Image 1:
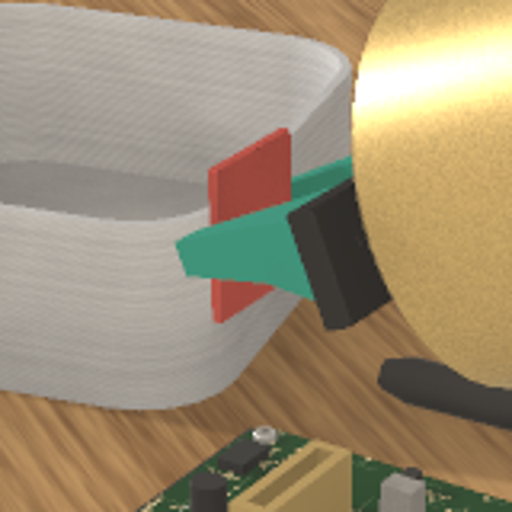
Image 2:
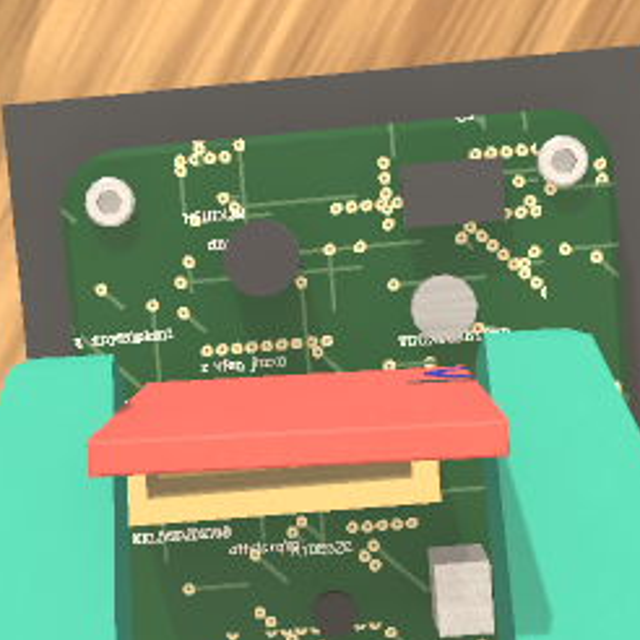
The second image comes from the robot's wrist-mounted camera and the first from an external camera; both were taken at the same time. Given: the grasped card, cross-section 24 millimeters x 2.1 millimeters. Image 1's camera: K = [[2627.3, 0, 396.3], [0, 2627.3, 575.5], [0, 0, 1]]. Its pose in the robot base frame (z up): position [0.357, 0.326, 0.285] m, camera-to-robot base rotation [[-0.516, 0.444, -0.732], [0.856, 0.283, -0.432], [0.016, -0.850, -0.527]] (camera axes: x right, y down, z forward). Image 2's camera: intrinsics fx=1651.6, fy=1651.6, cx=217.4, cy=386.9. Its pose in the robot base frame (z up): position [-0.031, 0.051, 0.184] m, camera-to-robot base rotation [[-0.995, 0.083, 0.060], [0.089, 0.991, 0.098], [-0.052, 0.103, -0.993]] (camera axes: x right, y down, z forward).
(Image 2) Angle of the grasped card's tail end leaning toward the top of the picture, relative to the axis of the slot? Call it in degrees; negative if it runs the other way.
0
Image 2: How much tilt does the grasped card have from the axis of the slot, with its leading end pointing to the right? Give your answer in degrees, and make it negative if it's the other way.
1
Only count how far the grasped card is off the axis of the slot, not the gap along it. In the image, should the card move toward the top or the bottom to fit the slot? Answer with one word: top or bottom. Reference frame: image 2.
bottom
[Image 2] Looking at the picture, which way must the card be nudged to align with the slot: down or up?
Down
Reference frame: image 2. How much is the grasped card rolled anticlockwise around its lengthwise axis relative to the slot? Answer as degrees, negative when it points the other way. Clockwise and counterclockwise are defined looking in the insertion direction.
-2
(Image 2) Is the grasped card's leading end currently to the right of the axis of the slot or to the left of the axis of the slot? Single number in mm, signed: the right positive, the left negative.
2.6
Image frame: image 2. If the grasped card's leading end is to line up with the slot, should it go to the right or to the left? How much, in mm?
Left, 2.6 mm
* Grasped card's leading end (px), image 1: (252, 300)
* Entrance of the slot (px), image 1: (291, 476)
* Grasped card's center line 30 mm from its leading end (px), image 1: (249, 158)
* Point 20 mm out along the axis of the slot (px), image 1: (291, 387)
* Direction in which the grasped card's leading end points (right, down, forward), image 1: [-0.01, 0.84, 0.54]
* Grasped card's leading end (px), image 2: (305, 387)
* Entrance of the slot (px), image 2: (277, 467)
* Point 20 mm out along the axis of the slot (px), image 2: (273, 503)
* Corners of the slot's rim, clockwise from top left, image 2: (143, 457), (409, 436), (412, 478), (147, 499)
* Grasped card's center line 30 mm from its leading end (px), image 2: (296, 444)
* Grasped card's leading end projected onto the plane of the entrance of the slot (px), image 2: (304, 351)
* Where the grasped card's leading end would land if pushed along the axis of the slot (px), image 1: (255, 454)
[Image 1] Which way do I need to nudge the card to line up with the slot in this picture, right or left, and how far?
Right, 7.3 mm
